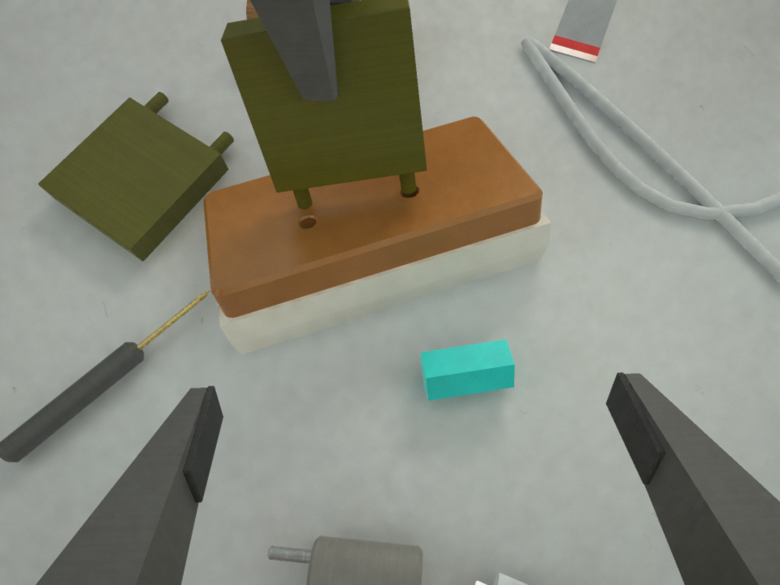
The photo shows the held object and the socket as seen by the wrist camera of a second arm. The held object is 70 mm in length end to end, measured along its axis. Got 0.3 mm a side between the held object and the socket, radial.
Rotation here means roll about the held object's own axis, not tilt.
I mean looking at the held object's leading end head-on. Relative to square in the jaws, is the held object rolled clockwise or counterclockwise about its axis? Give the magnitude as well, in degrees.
18° clockwise

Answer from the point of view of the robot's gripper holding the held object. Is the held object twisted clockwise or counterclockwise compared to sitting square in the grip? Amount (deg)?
18° counterclockwise

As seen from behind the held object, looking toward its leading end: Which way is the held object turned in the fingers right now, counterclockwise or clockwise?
Counterclockwise
